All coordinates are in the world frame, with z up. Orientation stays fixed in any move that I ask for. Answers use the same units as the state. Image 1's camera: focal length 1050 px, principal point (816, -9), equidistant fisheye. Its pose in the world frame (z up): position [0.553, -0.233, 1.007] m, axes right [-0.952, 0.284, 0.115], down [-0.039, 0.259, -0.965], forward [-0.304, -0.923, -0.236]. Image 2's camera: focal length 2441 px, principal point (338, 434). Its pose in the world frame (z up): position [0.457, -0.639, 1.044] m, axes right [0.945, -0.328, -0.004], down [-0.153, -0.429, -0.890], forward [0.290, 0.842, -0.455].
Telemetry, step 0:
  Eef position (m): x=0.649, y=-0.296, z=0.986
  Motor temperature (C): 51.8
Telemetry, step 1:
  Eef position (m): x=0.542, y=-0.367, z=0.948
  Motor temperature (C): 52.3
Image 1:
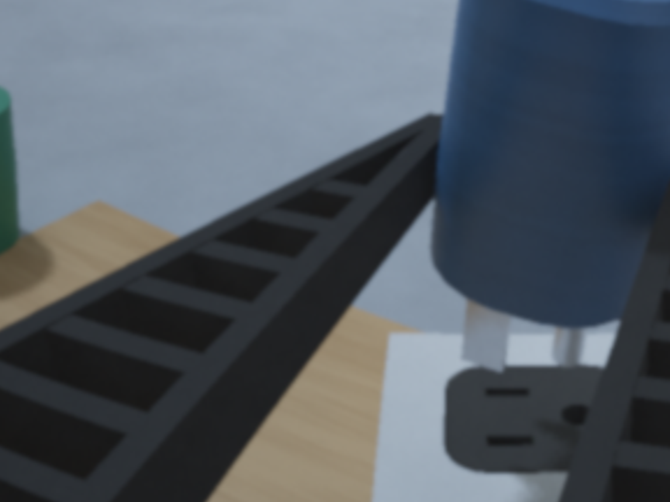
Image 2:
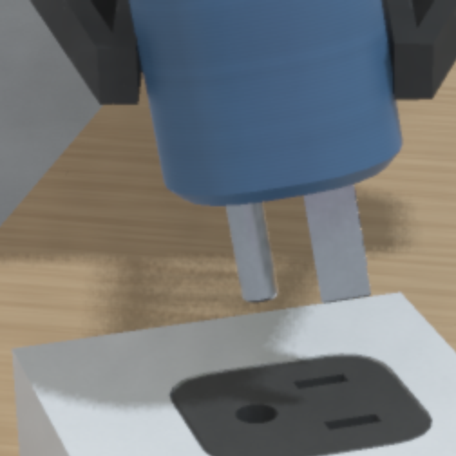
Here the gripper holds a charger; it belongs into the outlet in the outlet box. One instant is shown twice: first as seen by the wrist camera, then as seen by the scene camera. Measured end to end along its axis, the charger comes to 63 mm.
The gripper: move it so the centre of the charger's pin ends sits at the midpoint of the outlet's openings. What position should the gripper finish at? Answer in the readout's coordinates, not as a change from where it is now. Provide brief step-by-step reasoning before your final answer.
Now at x=0.542, y=-0.367, z=0.948
Move by x=-0.002, y=-0.003, z=-0.015
x: 0.542 - 0.002 = 0.540
y: -0.367 - 0.003 = -0.370
z: 0.948 - 0.015 = 0.933
So: x=0.540, y=-0.370, z=0.933
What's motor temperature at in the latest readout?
52.3 C
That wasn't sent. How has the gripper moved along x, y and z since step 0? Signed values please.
x=-0.107, y=-0.071, z=-0.038
